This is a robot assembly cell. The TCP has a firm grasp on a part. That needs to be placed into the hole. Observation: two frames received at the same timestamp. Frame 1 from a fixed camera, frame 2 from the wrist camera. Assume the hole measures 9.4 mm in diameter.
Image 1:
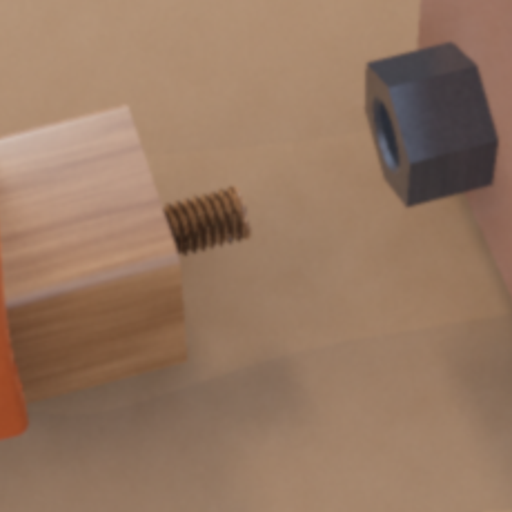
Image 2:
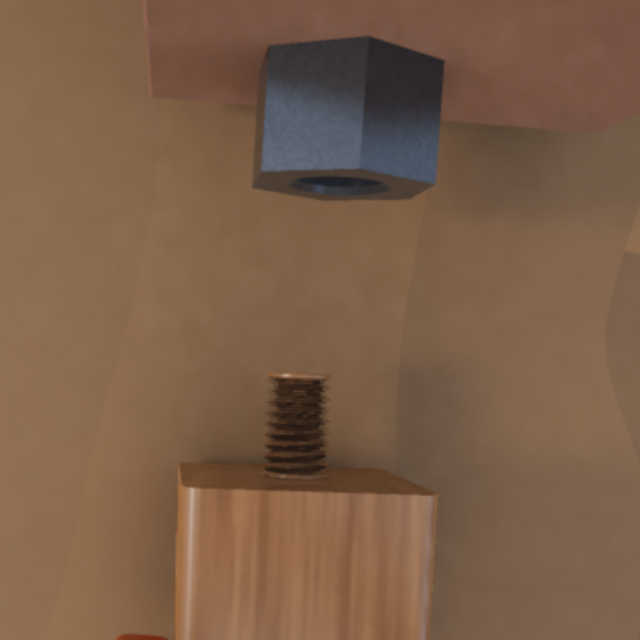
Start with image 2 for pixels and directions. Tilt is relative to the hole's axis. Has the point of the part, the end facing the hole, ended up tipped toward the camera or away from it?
Away from it

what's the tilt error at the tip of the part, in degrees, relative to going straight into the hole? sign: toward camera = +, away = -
-1.6°

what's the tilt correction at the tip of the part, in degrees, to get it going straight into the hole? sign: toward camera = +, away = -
+1.6°

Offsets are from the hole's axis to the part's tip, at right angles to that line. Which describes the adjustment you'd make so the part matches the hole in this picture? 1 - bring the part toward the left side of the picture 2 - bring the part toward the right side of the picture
2

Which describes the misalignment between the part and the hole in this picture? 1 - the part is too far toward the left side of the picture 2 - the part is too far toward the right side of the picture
1

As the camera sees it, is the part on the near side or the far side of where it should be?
the far side
